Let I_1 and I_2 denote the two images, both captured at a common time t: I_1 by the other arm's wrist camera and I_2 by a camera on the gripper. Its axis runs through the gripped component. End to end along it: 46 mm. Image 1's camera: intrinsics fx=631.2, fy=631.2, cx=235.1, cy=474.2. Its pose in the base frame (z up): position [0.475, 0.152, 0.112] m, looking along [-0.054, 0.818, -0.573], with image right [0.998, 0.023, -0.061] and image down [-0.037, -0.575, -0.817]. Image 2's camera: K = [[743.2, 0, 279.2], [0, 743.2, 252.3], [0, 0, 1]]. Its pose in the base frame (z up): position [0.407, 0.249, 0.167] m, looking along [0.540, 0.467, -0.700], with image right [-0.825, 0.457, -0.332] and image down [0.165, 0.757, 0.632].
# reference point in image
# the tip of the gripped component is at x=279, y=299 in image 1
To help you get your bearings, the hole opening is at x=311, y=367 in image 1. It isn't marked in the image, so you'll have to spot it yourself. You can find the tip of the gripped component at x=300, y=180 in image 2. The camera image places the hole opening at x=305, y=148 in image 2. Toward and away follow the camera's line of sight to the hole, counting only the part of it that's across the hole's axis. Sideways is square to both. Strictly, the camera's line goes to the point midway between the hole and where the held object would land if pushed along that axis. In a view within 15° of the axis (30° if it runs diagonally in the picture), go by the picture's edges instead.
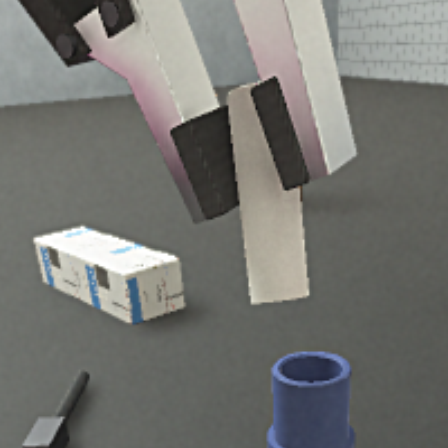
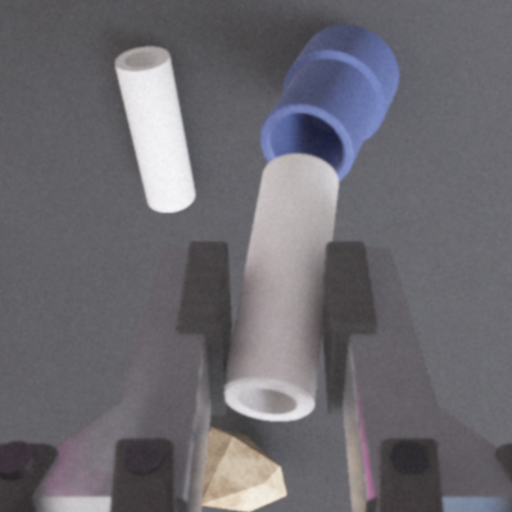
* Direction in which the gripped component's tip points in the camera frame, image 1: [0.13, 0.94, 0.32]
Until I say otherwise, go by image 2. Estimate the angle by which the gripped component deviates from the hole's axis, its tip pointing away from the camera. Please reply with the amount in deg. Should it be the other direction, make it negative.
-7
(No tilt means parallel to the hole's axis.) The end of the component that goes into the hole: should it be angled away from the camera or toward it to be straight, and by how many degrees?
Away from the camera, 7°
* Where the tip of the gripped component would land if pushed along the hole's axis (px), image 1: x=281, y=374
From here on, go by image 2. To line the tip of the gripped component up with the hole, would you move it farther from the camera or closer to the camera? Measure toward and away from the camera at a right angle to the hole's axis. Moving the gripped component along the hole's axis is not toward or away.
Farther
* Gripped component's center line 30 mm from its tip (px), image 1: x=266, y=168
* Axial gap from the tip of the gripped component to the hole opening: 20.8 mm
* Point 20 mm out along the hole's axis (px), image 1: x=312, y=295
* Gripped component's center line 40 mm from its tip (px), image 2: x=272, y=366
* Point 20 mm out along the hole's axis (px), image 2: x=274, y=201
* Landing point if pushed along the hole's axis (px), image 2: x=331, y=125
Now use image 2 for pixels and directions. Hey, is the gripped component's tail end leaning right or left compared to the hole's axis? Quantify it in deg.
Right, 15 degrees
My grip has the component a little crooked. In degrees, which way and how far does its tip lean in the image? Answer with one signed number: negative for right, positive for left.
15°
